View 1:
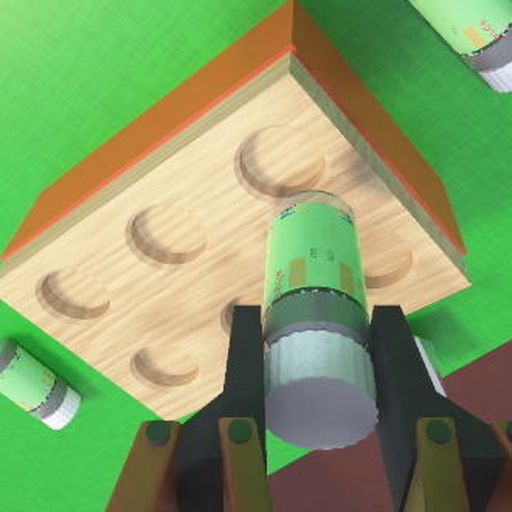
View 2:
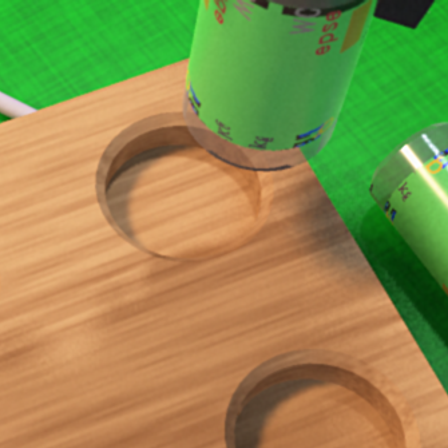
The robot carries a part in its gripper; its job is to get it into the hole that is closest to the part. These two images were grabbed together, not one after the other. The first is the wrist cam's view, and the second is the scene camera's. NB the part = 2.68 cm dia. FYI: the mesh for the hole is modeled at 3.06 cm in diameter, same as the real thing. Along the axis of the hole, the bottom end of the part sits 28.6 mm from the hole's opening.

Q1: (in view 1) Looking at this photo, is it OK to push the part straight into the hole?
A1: Not yet. Shift the part 10.4 mm left. Then guide it straight in.
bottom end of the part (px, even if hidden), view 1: (312,221)
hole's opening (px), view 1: (281,166)
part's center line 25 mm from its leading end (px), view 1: (314,277)
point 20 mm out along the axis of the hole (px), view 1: (279,201)
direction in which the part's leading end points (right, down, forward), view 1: [0.08, -0.51, 0.86]
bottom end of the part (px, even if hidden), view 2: (257,114)
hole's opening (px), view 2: (184,184)
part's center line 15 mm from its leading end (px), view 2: (271,60)
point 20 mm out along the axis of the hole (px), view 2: (195,125)
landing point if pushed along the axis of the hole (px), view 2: (235,200)
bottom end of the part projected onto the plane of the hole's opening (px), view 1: (311,169)

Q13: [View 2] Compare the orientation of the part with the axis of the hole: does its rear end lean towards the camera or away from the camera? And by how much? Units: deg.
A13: 1° away
